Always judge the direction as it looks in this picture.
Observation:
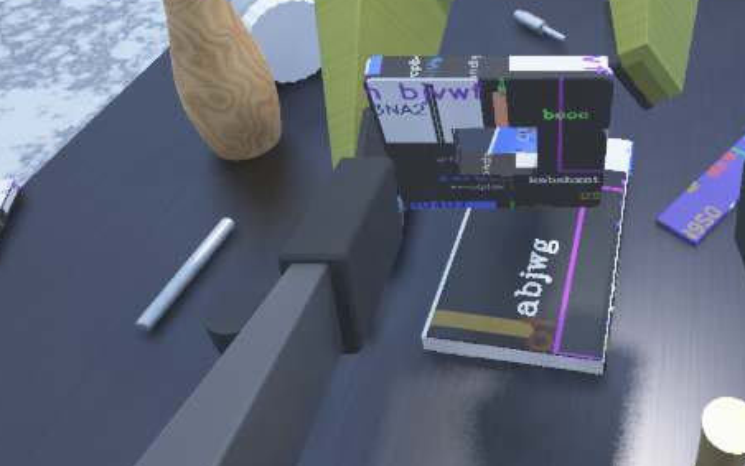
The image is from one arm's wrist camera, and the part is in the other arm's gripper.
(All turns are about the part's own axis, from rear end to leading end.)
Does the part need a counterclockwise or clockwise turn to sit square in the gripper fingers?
counterclockwise
